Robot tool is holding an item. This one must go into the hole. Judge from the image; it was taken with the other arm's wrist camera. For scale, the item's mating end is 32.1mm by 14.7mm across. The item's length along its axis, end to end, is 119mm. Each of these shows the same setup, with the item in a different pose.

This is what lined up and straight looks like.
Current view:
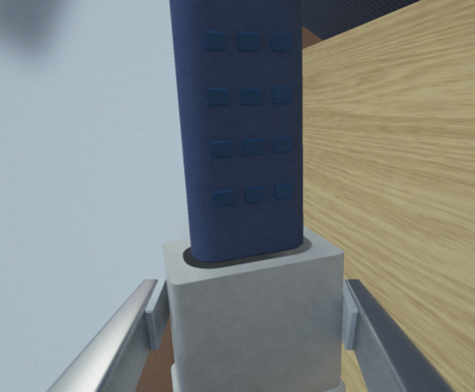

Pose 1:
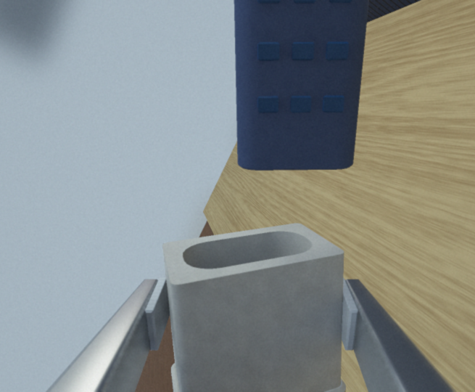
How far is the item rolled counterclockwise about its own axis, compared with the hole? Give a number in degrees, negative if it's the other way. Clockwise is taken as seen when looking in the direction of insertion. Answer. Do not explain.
-18

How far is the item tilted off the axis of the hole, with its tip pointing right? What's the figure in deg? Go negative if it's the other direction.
-2

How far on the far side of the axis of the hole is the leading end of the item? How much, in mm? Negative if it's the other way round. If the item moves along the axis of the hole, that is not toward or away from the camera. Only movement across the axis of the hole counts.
5.5

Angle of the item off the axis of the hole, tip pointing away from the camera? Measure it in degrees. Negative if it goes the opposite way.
6

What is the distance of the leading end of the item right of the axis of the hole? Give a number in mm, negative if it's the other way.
13.7

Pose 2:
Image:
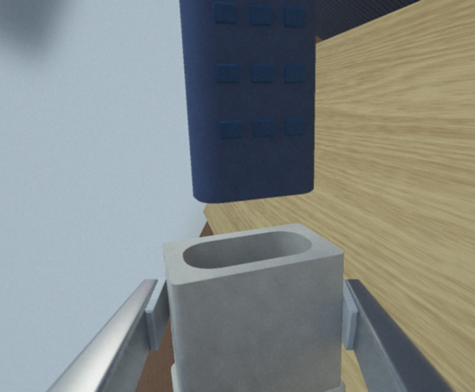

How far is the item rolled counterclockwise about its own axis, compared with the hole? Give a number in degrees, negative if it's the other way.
1

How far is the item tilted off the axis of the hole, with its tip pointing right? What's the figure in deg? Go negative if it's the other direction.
-1

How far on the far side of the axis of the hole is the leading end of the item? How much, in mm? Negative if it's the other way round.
-3.5

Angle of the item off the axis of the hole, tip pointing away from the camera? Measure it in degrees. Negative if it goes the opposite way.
0

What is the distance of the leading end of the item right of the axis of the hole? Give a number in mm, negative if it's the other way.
2.3

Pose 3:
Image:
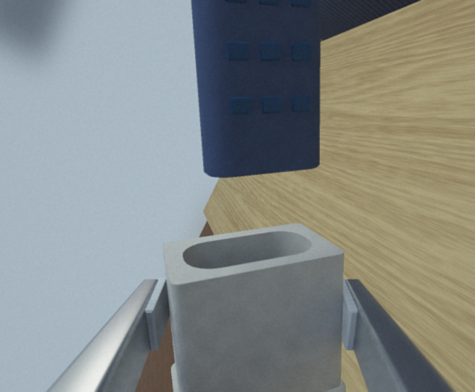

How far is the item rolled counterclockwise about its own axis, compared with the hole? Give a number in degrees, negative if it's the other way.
1

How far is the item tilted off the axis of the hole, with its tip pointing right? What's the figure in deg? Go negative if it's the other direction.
0

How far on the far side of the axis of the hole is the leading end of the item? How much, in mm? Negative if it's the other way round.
1.4

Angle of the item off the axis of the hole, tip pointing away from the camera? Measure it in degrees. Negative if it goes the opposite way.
0

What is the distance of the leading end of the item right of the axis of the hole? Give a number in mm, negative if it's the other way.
4.9

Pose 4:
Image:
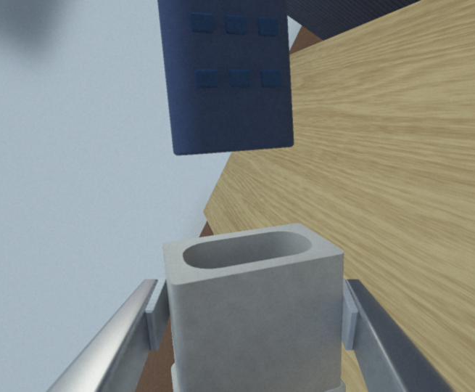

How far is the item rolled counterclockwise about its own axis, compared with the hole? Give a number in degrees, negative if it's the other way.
3

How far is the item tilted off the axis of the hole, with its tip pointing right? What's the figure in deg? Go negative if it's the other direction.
2

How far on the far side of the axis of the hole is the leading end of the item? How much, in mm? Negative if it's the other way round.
-0.6

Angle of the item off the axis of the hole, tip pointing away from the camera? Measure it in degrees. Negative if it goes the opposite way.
-5

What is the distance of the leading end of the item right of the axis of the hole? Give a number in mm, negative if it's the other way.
-2.3
